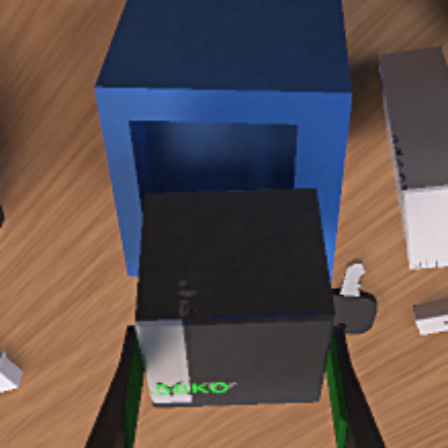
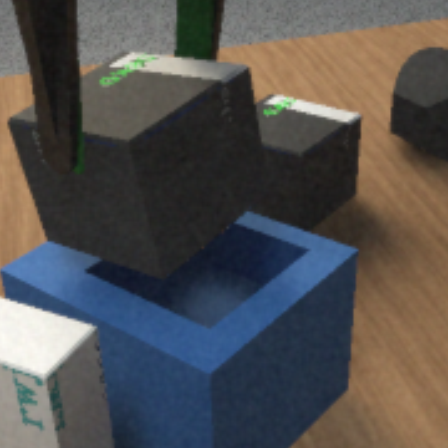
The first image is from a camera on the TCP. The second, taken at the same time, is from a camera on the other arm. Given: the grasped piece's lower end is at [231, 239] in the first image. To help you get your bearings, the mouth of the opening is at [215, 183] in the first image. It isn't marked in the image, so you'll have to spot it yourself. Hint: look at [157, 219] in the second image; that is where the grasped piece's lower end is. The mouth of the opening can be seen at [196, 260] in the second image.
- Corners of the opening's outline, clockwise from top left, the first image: [128, 120], [297, 124], [291, 239], [144, 234]
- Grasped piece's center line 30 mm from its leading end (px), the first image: [235, 355]
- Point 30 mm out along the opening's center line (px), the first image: [203, 280]
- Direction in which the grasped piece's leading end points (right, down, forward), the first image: [-0.03, -0.71, 0.70]
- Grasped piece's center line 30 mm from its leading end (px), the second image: [128, 103]
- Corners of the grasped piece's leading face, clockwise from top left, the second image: [52, 242], [152, 171], [265, 196], [163, 279]
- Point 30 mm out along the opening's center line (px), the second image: [190, 147]
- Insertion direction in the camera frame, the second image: [0.07, 0.83, 0.56]
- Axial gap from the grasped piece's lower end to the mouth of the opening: 11.1 mm
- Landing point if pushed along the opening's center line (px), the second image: [161, 259]
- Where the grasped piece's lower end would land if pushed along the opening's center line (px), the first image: [234, 206]
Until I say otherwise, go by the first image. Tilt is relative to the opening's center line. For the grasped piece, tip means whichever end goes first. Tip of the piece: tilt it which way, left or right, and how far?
6.0° to the right
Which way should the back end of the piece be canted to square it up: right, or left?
It should be canted left.
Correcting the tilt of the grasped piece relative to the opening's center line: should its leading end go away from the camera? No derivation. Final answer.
Yes
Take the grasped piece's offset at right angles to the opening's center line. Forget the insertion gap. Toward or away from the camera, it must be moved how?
Toward the camera
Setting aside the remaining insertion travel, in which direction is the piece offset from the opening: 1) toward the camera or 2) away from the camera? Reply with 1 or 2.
2
